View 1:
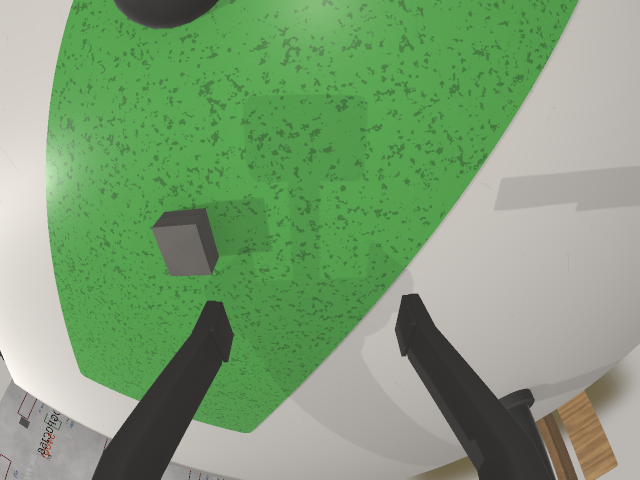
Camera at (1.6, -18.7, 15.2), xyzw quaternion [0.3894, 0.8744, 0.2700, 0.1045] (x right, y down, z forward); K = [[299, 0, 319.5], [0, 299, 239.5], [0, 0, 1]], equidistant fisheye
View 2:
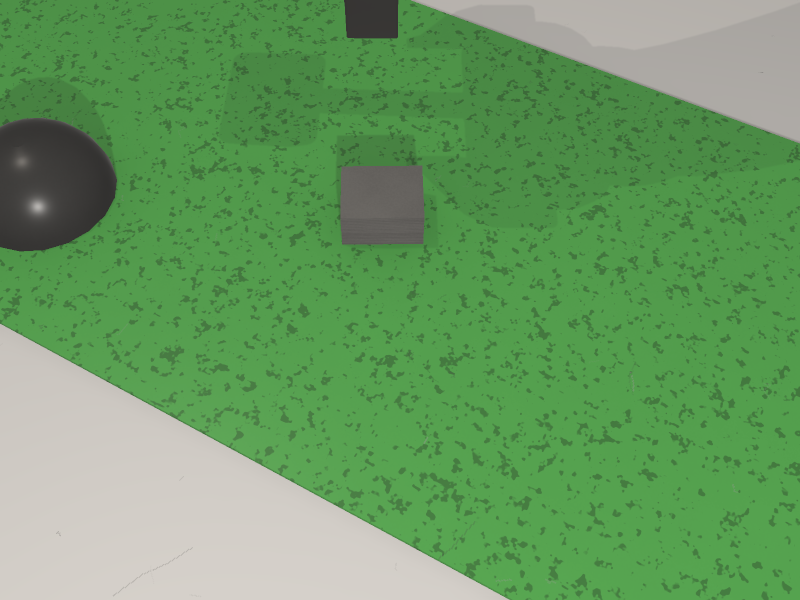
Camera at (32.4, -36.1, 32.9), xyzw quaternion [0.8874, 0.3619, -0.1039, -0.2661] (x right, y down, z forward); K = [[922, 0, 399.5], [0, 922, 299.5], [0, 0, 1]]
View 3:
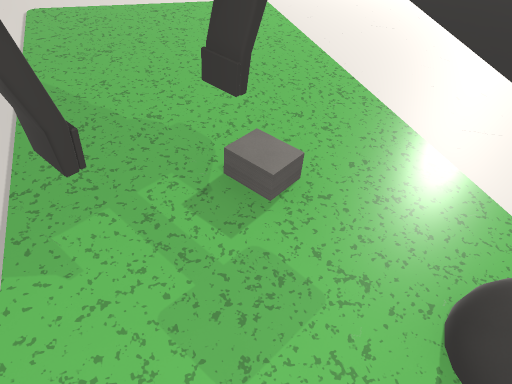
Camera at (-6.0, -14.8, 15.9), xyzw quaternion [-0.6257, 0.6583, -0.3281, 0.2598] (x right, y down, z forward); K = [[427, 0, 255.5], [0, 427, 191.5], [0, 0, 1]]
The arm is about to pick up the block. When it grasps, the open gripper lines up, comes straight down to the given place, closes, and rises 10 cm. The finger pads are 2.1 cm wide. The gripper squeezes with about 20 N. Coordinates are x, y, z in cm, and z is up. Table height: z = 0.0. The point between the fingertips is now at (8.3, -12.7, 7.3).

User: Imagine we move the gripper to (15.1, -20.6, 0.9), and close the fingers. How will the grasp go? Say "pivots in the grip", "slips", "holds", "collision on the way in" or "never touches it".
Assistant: collision on the way in

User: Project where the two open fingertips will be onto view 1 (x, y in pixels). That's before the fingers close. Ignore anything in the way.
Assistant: (105, 232) and (193, 227)
